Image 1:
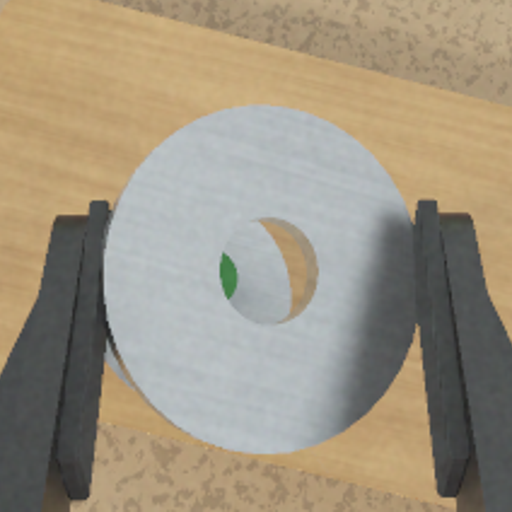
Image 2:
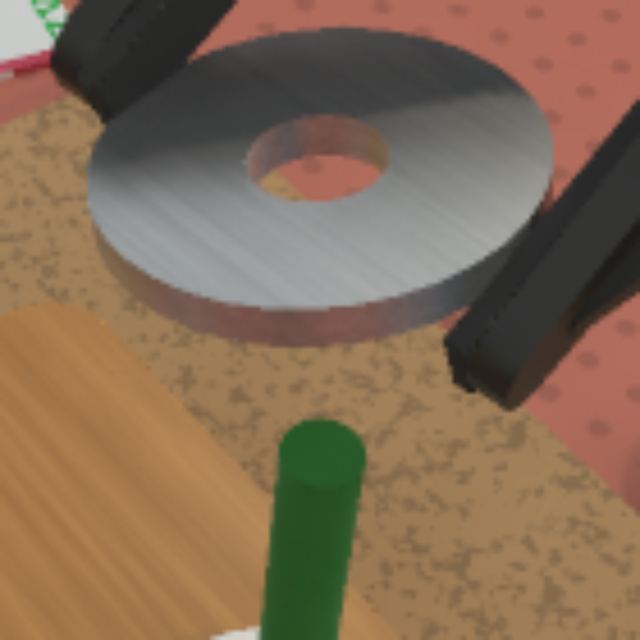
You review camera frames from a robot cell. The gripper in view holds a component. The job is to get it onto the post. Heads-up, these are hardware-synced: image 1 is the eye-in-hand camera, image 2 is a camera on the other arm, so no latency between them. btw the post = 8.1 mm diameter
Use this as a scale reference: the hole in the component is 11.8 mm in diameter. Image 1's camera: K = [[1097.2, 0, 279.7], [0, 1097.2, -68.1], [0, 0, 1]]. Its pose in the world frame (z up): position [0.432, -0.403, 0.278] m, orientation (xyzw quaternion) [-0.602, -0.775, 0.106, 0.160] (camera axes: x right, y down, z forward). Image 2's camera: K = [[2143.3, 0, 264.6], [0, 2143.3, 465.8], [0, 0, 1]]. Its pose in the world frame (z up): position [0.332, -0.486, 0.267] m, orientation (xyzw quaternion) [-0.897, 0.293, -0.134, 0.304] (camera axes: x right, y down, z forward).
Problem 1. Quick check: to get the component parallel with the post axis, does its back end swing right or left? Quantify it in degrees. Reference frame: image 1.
Left, 11°
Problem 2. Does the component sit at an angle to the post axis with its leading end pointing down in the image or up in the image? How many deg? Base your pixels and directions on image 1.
0°
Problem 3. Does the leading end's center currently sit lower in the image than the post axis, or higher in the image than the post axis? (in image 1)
Lower
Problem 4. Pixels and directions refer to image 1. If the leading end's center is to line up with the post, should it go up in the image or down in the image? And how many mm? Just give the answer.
Up, 1.1 mm
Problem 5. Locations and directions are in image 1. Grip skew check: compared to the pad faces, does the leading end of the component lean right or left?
Left
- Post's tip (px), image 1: (209, 278)
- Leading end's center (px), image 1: (259, 272)
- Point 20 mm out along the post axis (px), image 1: (218, 267)
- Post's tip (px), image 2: (322, 452)
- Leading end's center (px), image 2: (321, 198)
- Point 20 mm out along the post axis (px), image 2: (342, 304)
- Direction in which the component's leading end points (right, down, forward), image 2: [0.09, 0.71, 0.69]
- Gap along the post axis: 28.9 mm
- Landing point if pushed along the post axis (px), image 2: (295, 422)
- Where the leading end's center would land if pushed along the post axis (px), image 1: (238, 286)
